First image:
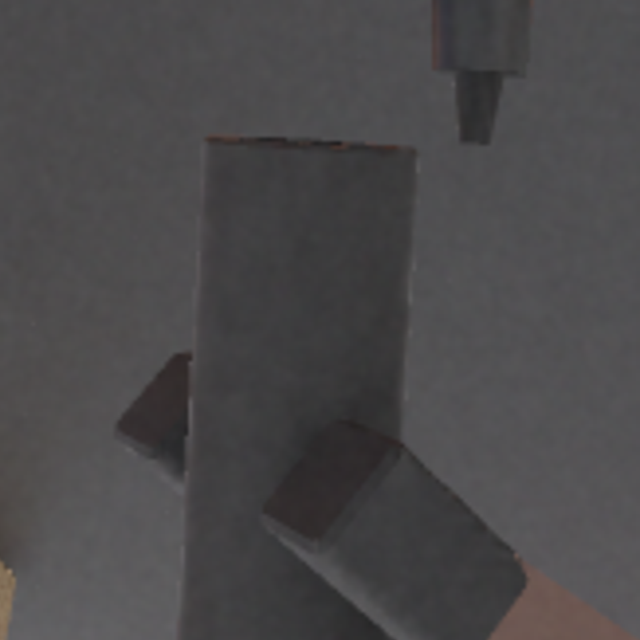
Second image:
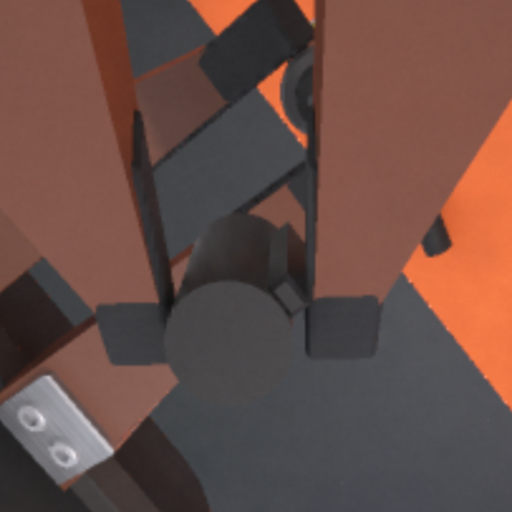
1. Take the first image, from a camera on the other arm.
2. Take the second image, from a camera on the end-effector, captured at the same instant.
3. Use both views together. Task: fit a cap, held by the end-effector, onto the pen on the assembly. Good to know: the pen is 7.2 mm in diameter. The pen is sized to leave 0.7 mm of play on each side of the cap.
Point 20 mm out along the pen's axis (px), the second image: (322, 133)
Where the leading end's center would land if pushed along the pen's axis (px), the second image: (242, 263)
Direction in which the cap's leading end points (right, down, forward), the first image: [0.06, -1.00, -0.05]
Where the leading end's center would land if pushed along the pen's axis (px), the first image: (313, 131)
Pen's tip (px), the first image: (475, 144)
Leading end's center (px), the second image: (242, 264)
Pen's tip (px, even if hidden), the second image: (323, 106)
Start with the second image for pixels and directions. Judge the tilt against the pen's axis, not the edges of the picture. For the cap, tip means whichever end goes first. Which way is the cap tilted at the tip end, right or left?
Left
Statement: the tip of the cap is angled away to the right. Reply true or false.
false
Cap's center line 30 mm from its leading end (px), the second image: (229, 342)
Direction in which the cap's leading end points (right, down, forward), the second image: [0.01, -0.46, 0.89]
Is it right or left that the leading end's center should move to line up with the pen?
Right
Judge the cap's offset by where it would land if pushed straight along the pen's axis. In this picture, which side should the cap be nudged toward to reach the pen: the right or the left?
It should be nudged toward the right.
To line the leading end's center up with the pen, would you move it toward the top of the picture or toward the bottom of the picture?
Up
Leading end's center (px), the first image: (312, 142)
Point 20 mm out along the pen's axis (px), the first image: (460, 430)
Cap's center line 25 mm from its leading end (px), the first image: (288, 565)
